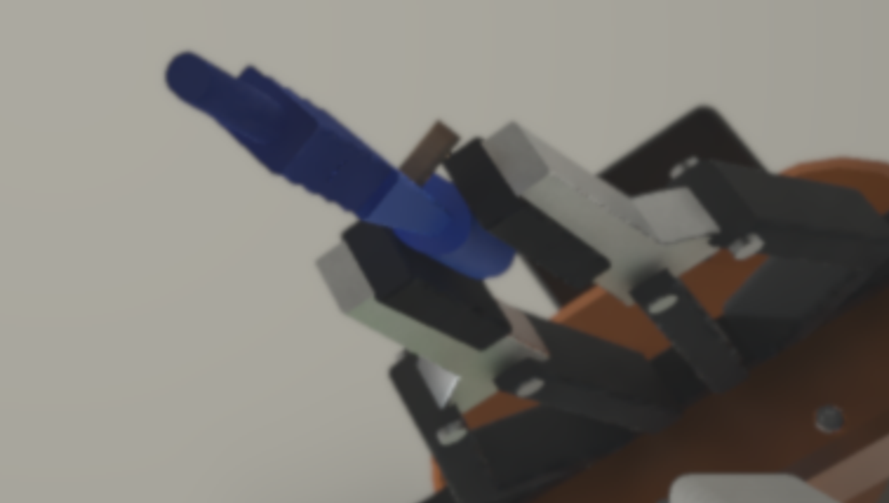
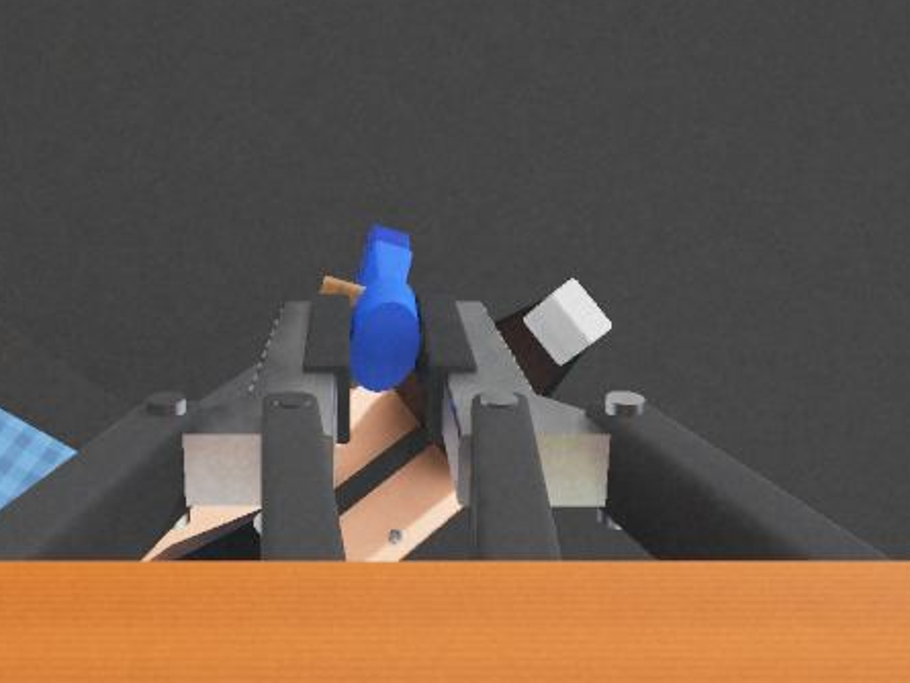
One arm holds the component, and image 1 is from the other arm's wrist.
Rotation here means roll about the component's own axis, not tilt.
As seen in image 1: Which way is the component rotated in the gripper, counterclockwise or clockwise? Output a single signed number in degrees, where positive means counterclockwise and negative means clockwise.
16.1

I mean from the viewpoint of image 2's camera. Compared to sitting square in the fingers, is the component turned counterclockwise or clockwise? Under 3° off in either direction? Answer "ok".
clockwise
